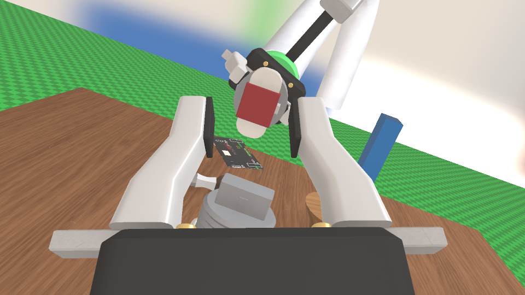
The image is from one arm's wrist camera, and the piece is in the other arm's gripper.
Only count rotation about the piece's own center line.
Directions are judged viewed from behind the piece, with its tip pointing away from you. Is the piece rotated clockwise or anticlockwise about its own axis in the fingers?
Clockwise
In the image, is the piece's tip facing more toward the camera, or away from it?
Toward
